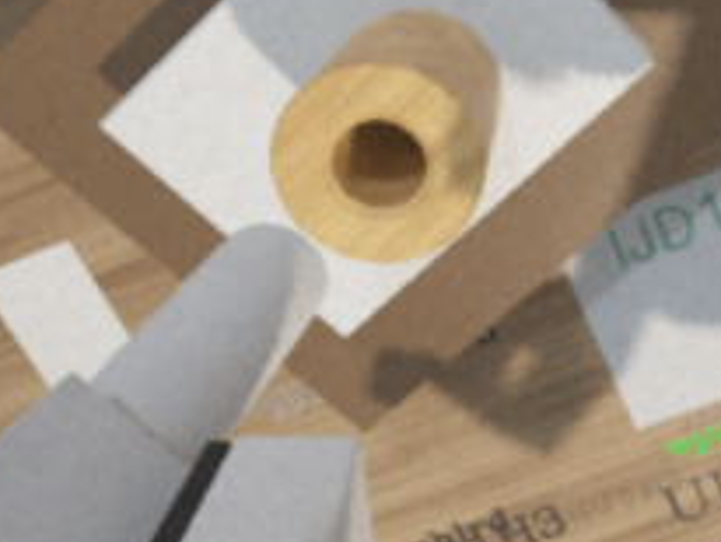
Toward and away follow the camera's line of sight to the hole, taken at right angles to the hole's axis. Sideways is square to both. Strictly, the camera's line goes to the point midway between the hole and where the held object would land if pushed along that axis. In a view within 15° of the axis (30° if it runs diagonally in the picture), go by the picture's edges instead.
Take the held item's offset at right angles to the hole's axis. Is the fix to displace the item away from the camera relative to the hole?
No
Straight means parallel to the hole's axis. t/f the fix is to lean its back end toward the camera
true
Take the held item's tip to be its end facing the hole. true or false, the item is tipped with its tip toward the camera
true
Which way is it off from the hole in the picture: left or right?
Left
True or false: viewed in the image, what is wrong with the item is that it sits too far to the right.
False
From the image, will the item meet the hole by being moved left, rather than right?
No
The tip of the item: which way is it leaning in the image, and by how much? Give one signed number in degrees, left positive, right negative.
-4.5°
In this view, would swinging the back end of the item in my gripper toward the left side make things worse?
Yes
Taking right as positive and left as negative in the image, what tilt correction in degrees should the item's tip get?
-4.5°
